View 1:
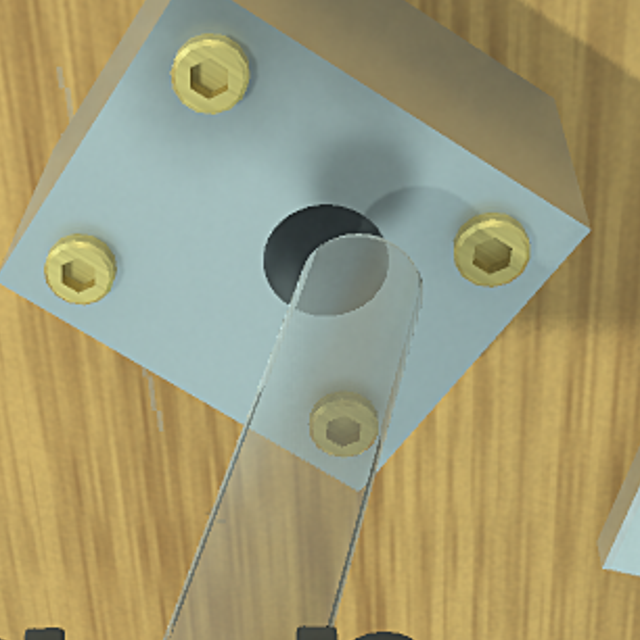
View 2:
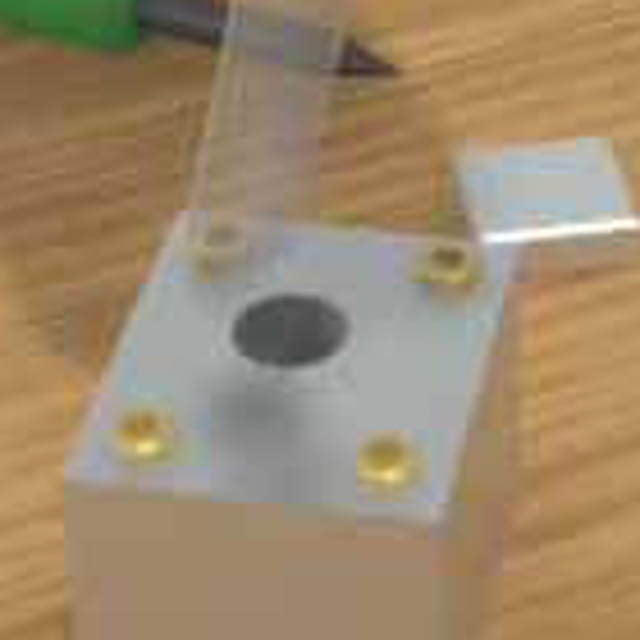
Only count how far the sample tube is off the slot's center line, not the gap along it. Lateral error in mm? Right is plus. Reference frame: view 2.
-4 mm
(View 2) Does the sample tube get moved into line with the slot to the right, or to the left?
right
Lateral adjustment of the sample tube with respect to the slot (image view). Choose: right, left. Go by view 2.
Right
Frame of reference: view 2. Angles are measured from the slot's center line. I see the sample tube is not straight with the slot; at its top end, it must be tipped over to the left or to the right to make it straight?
It must be tipped to the left.
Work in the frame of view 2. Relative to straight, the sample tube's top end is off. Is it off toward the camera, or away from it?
toward
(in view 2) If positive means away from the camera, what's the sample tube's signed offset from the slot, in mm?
+2 mm
